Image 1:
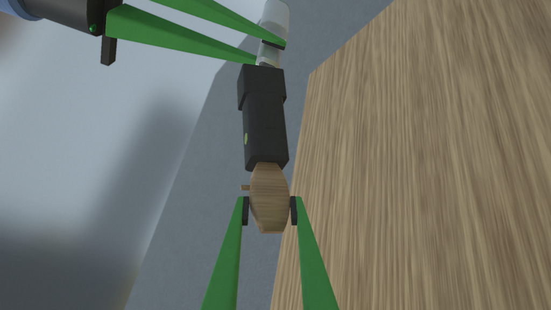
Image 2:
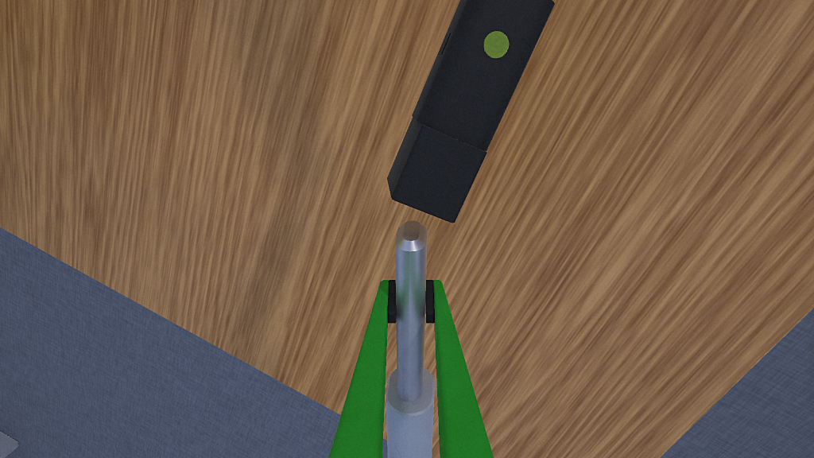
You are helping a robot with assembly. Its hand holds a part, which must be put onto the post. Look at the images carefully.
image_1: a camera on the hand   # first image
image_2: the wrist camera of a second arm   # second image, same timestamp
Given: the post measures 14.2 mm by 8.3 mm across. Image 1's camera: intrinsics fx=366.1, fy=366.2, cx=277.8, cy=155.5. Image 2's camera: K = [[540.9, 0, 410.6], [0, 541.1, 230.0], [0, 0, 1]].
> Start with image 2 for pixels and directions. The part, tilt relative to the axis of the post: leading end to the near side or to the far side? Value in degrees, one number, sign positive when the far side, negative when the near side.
-17
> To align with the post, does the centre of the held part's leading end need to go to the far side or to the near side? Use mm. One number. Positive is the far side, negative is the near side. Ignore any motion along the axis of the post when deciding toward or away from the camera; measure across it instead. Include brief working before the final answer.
Image 2: leading end at [418, 199], post at [411, 230]
Image 1: leading end at [259, 75], post at [267, 67]
Let g be the gap along the axis, d the offset away from image 2's camera, and s the offset to the right in image 2
s ≈ 1.7 mm
In image 2 it looks 7.7 mm out along the axis: 0.85 g + 0.53 d = 7.7
In image 1 it looks -3.2 mm across the axis (right is positive): 0.99 d - 0.16 s = -3.2
Solving: g = 10.9 mm, d = -3.0 mm
Answer: 3.0
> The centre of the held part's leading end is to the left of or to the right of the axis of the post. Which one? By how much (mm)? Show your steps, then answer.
Leading end at [418, 199], post at [411, 230]
Gap along the axis ≈ 11.0 mm
Pushed straight on, it lands at [417, 236]
Its miss has a component of 6.5 px right
Scale that way ≈ 3.75 px/mm
Offset = 6.5 / 3.75 = 1.7 mm
Answer: Right, 1.7 mm
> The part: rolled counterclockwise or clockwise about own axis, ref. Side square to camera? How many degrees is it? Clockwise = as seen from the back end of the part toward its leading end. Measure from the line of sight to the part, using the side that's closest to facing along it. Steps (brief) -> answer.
Across its leading end, its midline runs from [388, 188] to [447, 211]
Square to the camera, that would run from [388, 186] to [448, 213]
So it's rolled about 11° counterclockwise
Answer: Counterclockwise, 11°
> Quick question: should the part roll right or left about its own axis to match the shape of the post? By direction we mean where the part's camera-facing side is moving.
Left
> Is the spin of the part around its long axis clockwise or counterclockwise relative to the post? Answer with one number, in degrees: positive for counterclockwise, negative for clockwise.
6
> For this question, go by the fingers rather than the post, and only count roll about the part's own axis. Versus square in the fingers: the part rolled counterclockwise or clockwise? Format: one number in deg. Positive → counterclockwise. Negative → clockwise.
-16
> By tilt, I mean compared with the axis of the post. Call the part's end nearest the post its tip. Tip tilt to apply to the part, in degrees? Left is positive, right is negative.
-23°
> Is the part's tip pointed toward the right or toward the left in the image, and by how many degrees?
Toward the left, 23°
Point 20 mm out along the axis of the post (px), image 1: [264, 81]
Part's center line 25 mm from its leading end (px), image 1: [262, 114]
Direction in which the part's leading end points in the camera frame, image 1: [-0.09, -0.88, 0.46]
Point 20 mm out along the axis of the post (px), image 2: [411, 162]
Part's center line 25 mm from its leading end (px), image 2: [459, 107]
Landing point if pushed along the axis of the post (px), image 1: [261, 68]
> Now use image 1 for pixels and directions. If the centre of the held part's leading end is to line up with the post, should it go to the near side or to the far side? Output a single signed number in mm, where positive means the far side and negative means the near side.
-1.3
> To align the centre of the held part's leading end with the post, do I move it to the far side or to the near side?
Near side
